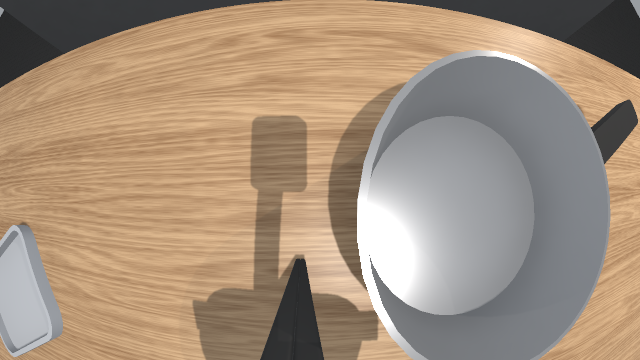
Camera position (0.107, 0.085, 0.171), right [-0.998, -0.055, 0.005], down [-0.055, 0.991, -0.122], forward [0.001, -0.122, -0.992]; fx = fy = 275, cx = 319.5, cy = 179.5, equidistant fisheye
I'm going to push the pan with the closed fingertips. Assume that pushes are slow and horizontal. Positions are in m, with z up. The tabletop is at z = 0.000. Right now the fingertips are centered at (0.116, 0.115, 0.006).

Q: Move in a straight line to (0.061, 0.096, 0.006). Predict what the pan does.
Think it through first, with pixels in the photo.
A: The push goes from (300, 261) to (392, 234).
In the photo, it goes mostly right.
The center of mass is at (486, 211). Projected to the push's height, it's at (470, 212).
The push's line passes through the center of mass.
Pushing right, through the center of mass, slides it with almost no turn.
Answer: It slides along with almost no turn.
